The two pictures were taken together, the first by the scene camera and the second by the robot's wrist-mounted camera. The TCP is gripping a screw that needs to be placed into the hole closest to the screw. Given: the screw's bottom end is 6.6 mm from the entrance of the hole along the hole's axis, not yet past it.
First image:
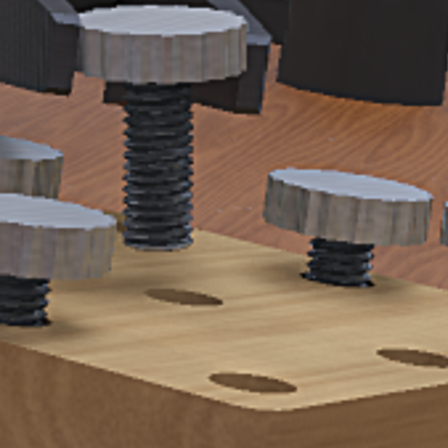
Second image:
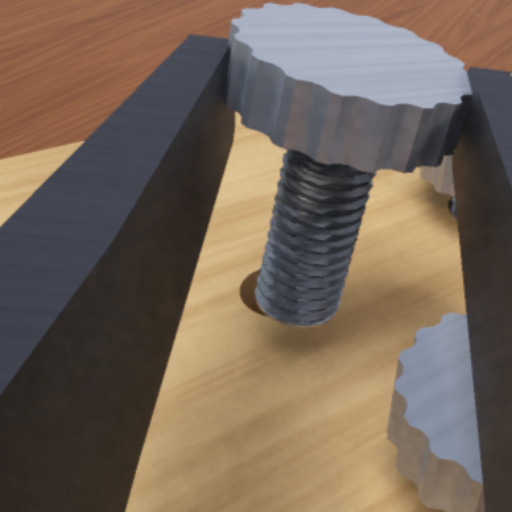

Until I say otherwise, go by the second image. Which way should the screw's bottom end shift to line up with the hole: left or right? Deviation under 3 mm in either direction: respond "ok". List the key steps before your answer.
Lower end at (296, 302), hole at (282, 291)
Gap along the axis ≈ 6.6 mm
Pushed straight in, it lands at (294, 337)
Its miss has a component of 14.2 px right
Scale that way ≈ 6.71 px/mm
Offset = 14.2 / 6.71 = 2.1 mm
So: ok
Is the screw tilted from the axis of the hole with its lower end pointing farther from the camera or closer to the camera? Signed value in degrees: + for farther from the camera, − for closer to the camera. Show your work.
If it were straight, the screw would be seen about 50° from end-on
It's seen about 52° from end-on
Its top leans 52 - 50 = 2° farther from the camera, so its lower end points closer to the camera
So: -2
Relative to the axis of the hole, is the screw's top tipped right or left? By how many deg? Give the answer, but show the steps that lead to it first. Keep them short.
Lower end at (296, 302)
30 mm back along its center line: (343, 109)
If it were straight, that would be at (307, 107)
The difference has a component of 35.7 px right
At about 8.42 px/mm, that's 35.7 / 8.42 = 4.2 mm
Its top leans asin(4.2 / 30) = 8° that way, so its lower end points left
So: 8° right
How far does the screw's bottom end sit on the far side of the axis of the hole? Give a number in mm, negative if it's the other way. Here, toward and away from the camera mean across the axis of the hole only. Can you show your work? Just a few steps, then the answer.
The second image: lower end at (296, 302), hole at (282, 291)
The first image: lower end at (157, 244), hole at (183, 297)
Let g be the gap along the axis, d the offset away from the second image's camera, and s the offset to the right in the second image
s ≈ 2.1 mm
In the second image it looks -1.5 mm out along the axis: 0.78 g + 0.63 d - 0.01 s = -1.5
In the first image it looks 8.1 mm out along the axis: 0.98 g - 0.16 d - 0.06 s = 8.1
Solving: g = 6.7 mm, d = -10.6 mm
So: -10.6
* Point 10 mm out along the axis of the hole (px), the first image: (191, 237)
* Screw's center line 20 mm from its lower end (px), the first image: (158, 125)
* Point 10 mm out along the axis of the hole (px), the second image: (284, 238)
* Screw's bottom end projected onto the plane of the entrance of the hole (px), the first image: (152, 283)
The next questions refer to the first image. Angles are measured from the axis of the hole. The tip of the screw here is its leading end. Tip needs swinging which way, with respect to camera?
Toward the camera.
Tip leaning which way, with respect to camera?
Away from the camera.
